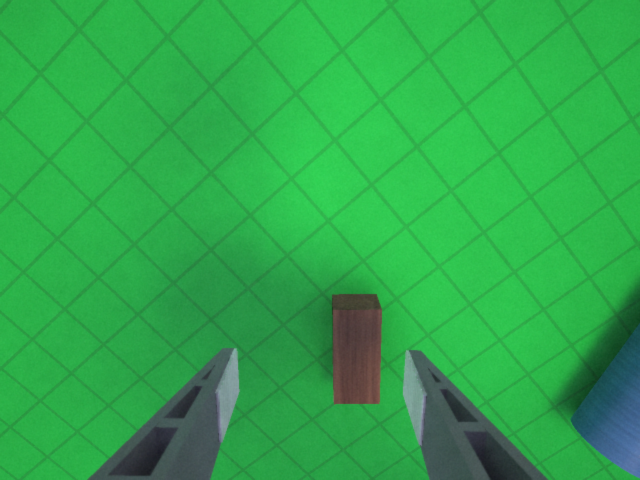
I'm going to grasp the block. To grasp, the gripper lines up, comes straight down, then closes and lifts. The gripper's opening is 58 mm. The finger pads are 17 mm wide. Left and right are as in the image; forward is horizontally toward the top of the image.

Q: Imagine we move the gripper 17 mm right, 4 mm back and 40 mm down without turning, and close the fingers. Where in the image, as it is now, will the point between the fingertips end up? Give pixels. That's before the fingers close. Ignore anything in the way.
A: (358, 328)

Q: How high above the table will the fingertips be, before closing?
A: 8 mm

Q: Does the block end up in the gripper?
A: Yes.

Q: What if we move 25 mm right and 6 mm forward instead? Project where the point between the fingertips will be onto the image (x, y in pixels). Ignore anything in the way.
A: (392, 355)

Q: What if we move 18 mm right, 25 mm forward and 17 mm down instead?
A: (370, 286)

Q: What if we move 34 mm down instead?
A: (321, 325)
